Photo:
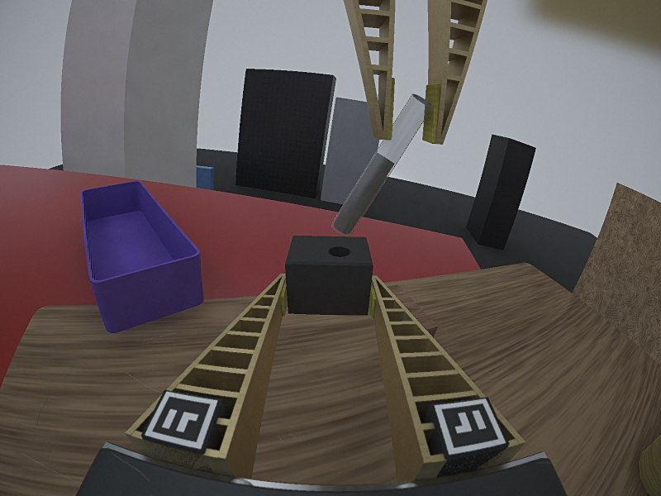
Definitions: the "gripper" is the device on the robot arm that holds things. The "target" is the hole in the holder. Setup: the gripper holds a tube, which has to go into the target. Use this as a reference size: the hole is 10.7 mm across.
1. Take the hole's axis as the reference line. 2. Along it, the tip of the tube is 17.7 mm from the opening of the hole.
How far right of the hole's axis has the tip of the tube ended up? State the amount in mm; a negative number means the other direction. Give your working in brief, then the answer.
Leading end at (340, 230), hole at (339, 251)
Gap along the axis ≈ 17.7 mm
Pushed straight in, it lands at (338, 268)
Its miss has a component of 0.1 px left
Scale that way ≈ 2.21 px/mm
Offset = 0.1 / 2.21 = 0.0 mm
Answer: 0.0

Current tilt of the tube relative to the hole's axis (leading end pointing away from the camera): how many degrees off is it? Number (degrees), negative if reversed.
-3

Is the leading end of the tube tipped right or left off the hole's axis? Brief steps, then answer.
Leading end at (340, 230)
50 mm back along its center line: (407, 123)
If it were straight, that would be at (344, 103)
The difference has a component of 65.2 px right
At about 2.73 px/mm, that's 65.2 / 2.73 = 23.9 mm
Its back end leans asin(23.9 / 50) = 29° that way, so its leading end points left
Answer: left

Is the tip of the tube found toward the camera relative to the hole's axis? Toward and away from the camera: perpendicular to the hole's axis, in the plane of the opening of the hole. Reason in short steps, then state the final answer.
Leading end at (340, 230), hole at (339, 251)
Gap along the axis ≈ 17.7 mm
Pushed straight in, it lands at (338, 268)
Its miss has a component of 17.2 px toward the camera
Scale that way ≈ 1.06 px/mm
Offset = 17.2 / 1.06 = 16.2 mm
Answer: yes
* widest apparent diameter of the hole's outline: 22 px
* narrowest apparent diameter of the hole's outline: 10 px
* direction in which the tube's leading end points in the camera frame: [-0.50, 0.79, 0.36]
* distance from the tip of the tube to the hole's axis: 16.2 mm
